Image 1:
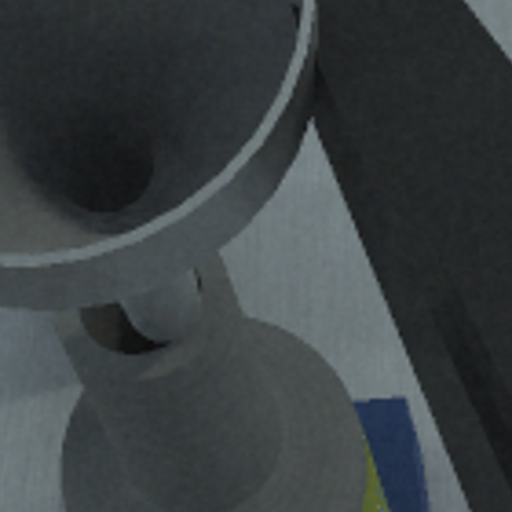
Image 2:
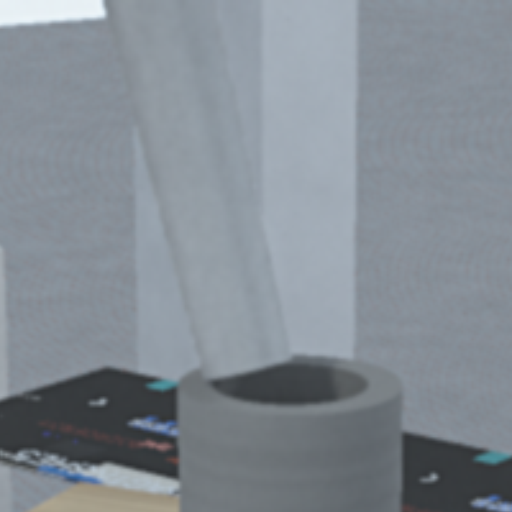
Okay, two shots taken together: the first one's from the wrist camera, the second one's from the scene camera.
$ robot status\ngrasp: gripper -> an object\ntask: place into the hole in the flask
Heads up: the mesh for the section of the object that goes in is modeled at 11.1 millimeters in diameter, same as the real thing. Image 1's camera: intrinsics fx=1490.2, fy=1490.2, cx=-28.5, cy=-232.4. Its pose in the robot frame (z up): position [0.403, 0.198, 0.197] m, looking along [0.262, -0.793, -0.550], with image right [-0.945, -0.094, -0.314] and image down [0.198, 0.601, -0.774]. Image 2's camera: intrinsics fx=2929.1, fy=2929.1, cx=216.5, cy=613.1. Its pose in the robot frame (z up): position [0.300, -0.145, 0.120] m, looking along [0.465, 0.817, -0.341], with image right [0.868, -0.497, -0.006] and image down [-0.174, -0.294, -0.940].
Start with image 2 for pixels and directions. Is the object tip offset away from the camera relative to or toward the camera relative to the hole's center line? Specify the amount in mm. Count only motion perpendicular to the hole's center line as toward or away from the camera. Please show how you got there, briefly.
Image 2: lower end at [247, 368], hole at [290, 383]
Image 1: lower end at [164, 303], hole at [139, 295]
Let g be the gap along the axis, d the offset away from image 2's camera, and s the offset to the right in image 2
s ≈ -4.2 mm
In image 2 it looks 1.5 mm out along the axis: 0.96 g + 0.27 d = 1.5
In image 1 it looks 2.3 mm across the axis (right is positive): -0.78 d - 0.62 s = 2.3
Solving: g = 1.5 mm, d = 0.4 mm
Answer: Away, 0.4 mm
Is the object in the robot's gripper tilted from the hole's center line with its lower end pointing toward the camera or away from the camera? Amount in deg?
Toward, 12°
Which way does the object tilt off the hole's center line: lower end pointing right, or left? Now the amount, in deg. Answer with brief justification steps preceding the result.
Lower end at [247, 368]
30 mm back along its center line: [174, 65]
If it were straight, that would be at [247, 60]
The difference has a component of 73.8 px left
At about 10.49 px/mm, that's 73.8 / 10.49 = 7.0 mm
Its rear end leans asin(7.0 / 30) = 13° that way, so its lower end points right
Answer: Right, 13°
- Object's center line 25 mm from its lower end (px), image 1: [133, 231]
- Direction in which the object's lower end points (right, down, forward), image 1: [0.23, 0.58, 0.78]
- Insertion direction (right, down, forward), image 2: [0.01, 0.94, 0.34]
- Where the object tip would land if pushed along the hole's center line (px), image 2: [248, 383]
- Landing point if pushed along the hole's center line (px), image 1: [167, 310]
